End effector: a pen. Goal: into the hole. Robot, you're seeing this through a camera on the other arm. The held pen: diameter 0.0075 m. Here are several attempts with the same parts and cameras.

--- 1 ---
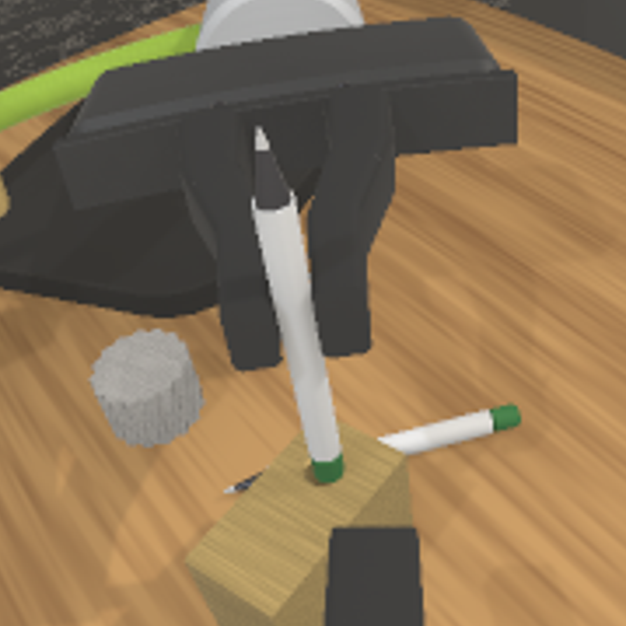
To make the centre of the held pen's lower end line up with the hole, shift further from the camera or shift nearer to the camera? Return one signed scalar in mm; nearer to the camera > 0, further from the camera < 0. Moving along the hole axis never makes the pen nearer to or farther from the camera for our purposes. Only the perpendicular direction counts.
-2.0

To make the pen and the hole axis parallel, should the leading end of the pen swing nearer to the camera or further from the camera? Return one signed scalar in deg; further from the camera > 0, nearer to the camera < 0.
-1

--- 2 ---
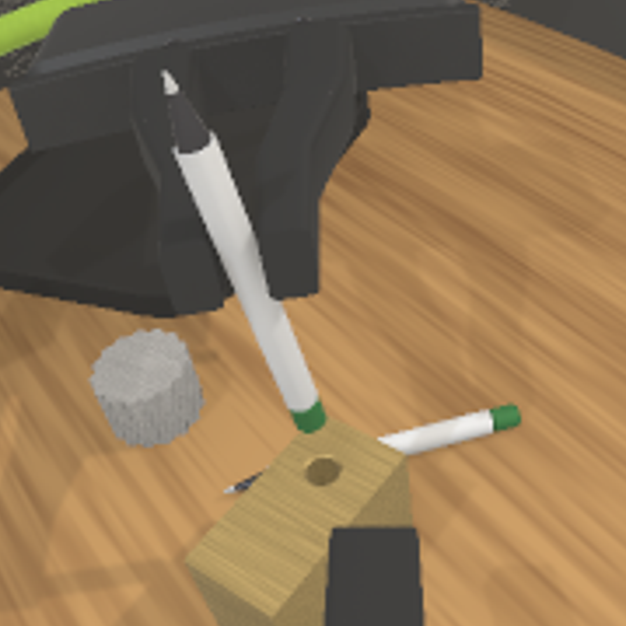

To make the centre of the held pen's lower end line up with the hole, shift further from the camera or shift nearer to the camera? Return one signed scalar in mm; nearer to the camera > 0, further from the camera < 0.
4.9

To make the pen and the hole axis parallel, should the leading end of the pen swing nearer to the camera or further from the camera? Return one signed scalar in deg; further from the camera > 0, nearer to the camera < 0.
-2

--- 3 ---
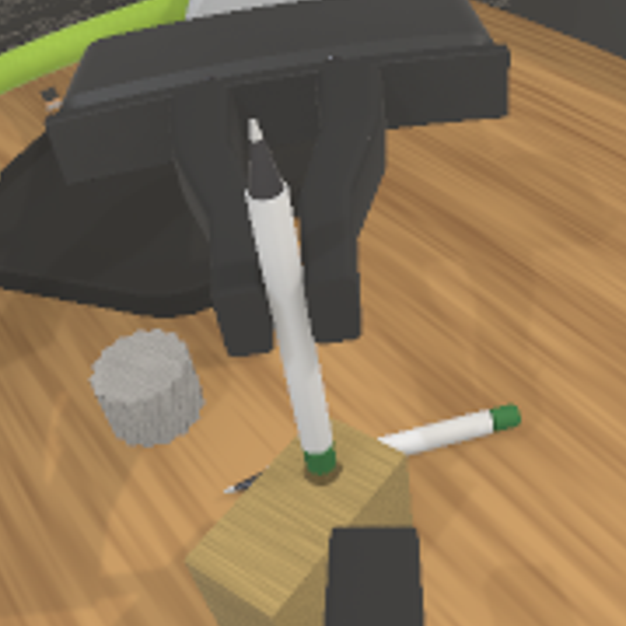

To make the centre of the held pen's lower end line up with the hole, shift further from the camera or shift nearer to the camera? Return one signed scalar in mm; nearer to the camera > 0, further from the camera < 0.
1.4

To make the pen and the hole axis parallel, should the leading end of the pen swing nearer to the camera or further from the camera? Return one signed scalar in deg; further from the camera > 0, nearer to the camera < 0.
0

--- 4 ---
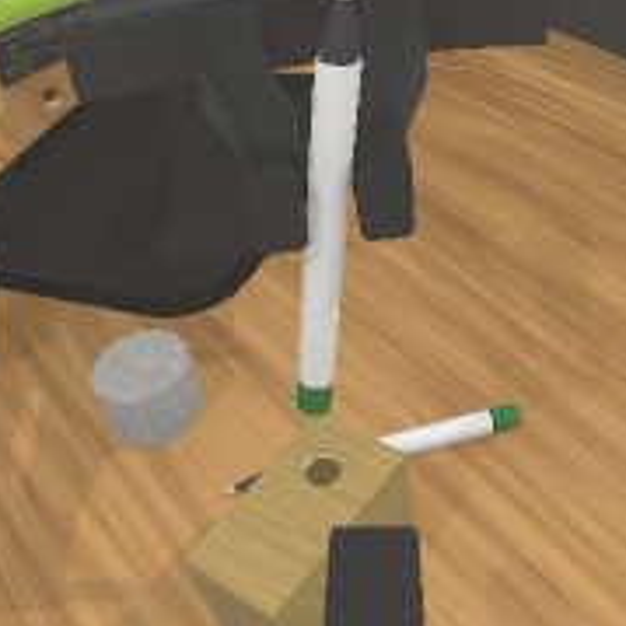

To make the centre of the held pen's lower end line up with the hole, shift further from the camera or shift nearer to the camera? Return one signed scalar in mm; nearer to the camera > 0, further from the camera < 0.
-1.1

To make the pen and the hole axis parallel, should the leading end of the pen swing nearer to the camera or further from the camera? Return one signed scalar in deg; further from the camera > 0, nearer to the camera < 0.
3

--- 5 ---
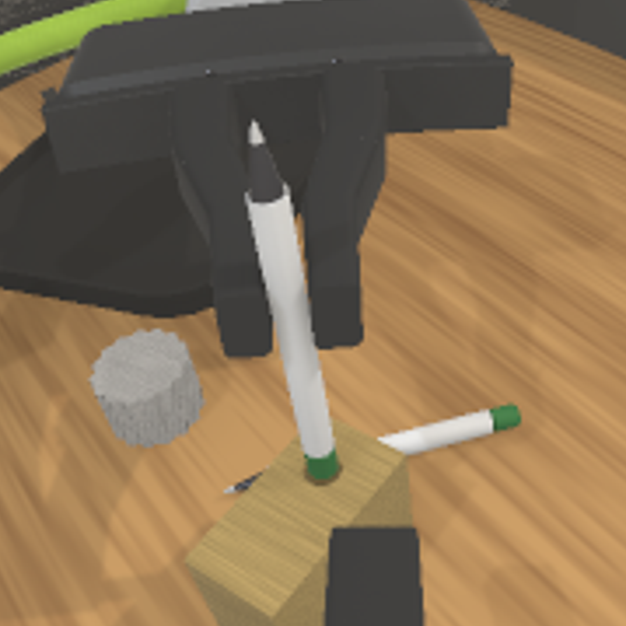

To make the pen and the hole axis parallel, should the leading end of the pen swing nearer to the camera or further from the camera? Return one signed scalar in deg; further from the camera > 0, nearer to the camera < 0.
0

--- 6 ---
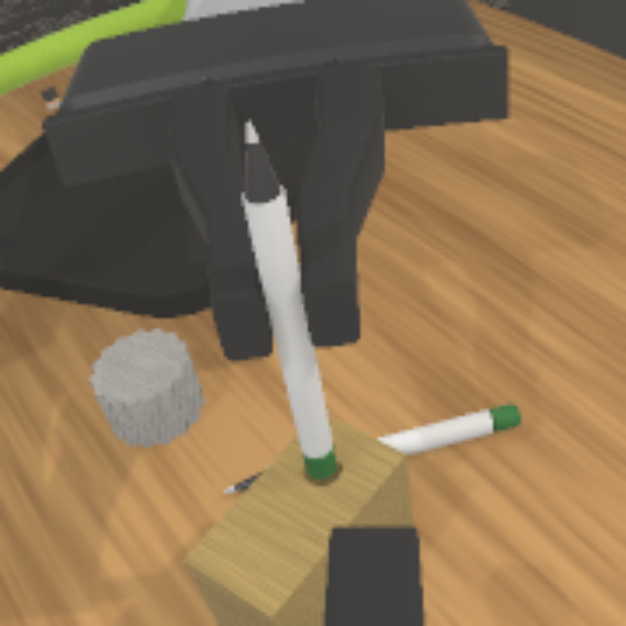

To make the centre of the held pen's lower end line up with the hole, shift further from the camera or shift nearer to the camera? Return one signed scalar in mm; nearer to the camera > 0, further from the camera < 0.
0.0

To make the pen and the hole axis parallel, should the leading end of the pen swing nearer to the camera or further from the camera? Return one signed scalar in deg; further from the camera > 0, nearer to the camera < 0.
0

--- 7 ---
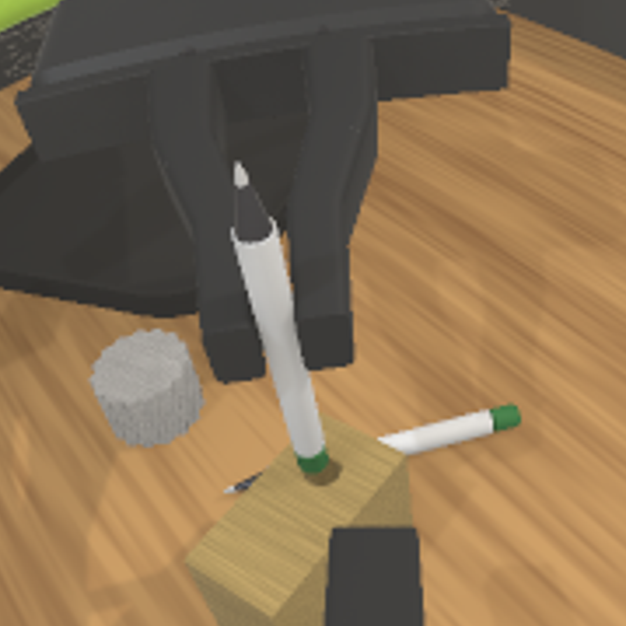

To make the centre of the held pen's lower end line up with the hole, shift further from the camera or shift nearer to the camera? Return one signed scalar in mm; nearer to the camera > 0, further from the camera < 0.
1.9

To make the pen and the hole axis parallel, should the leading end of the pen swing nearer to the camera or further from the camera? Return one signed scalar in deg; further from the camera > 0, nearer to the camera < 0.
-9

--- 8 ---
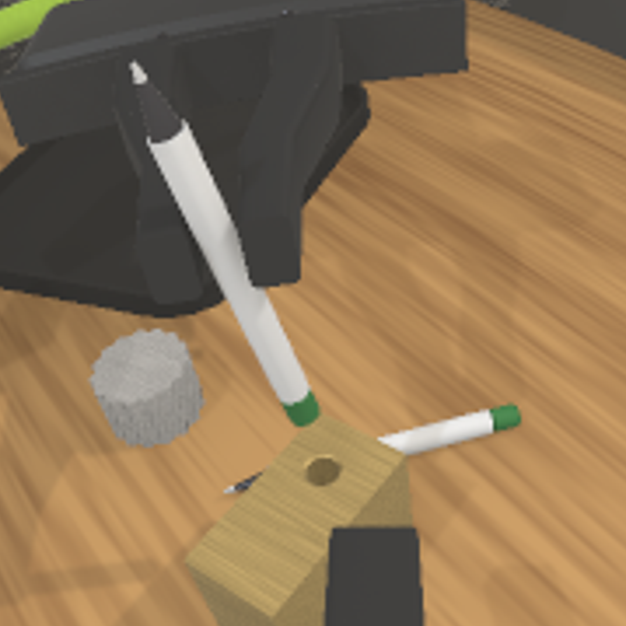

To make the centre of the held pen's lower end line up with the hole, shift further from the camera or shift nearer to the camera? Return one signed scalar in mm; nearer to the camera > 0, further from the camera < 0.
5.4
